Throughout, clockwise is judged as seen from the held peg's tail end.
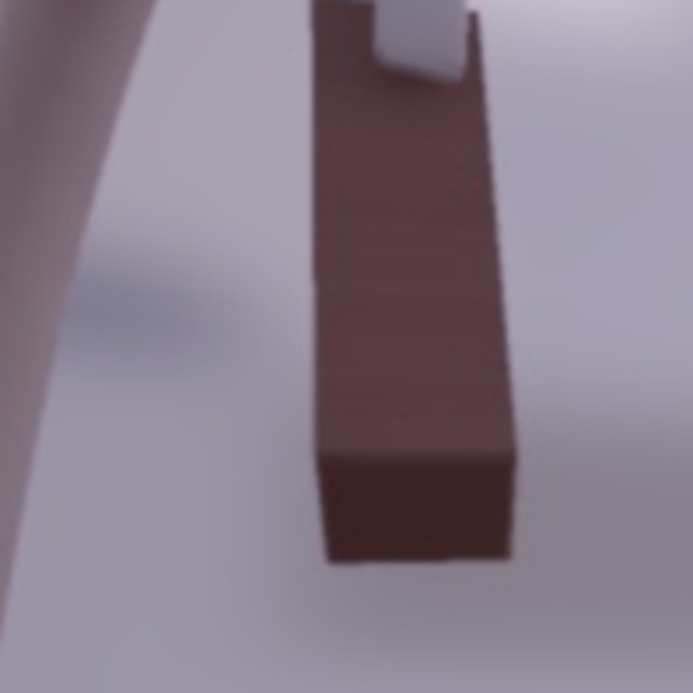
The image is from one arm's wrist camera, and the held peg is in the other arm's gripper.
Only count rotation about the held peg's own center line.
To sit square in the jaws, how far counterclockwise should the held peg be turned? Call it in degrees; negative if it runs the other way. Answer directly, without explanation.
11.2
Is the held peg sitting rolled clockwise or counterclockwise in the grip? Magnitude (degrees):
11.2 degrees clockwise
